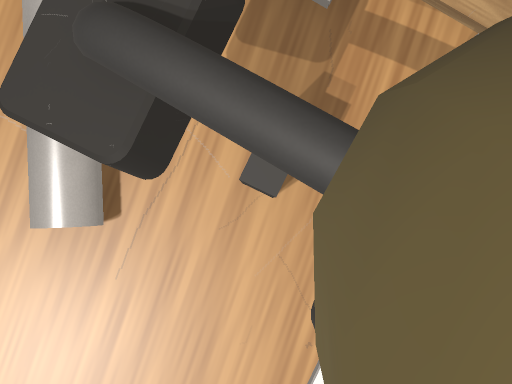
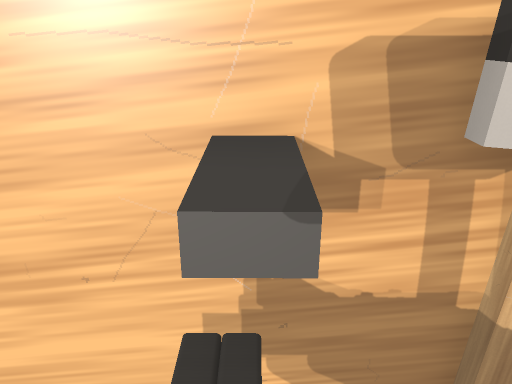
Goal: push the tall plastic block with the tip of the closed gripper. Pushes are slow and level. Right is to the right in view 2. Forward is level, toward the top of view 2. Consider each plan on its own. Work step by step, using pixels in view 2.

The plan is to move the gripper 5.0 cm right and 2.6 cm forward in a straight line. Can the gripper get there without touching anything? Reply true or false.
Path of the gripper's tip: (222, 351) to (404, 276)
Height above the table: 4.5 cm to 4.5 cm
Nothing is in the way.
Answer: true

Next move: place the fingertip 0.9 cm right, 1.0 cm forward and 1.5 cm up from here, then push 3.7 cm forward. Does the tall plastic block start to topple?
Center of mass: (251, 189)
Path: (250, 360) to (250, 229)
The push is 6.0 cm up, and the edge of the base is 0.8 cm past the center of mass.
Tipping takes table friction over about 0.1, and most tables have more.
Answer: Yes.
